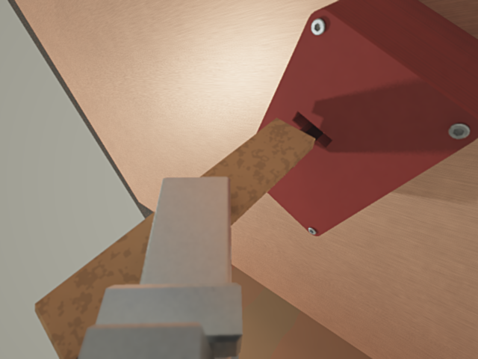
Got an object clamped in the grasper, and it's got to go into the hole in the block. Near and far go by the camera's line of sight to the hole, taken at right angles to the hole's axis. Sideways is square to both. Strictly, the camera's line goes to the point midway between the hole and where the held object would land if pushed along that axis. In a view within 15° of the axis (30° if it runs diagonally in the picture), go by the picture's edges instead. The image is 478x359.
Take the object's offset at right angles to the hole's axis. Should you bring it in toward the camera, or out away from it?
Out away from it
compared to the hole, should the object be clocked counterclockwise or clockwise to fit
clockwise
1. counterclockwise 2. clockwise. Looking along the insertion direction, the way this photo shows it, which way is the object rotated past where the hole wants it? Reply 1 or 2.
1
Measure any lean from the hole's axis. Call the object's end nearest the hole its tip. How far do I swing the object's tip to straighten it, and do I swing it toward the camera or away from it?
4°, away from the camera
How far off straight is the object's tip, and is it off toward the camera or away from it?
4°, toward the camera
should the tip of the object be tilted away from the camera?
yes
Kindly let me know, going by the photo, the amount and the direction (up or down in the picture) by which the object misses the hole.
Up, 2.2 mm
